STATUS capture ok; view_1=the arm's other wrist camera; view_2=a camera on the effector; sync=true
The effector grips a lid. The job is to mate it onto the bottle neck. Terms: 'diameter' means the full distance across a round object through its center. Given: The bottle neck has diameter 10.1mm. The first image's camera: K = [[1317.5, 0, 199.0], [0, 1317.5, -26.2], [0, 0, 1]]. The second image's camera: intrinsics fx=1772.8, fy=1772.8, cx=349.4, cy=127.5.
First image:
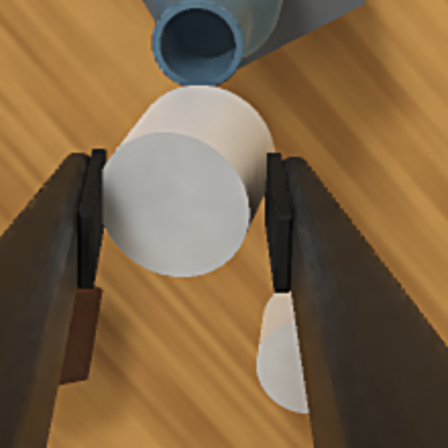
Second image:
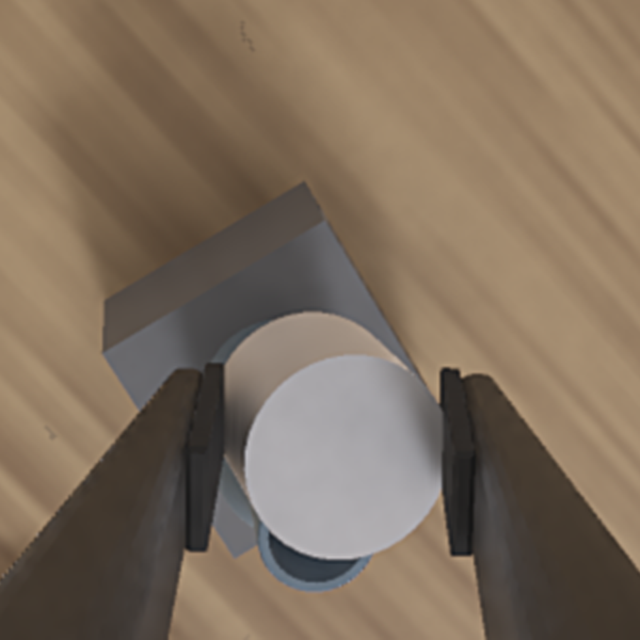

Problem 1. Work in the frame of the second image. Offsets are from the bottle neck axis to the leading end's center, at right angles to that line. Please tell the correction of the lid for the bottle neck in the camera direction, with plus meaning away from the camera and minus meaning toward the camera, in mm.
+12 mm
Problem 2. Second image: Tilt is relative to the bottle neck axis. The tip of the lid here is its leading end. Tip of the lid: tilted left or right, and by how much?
Left by 8°
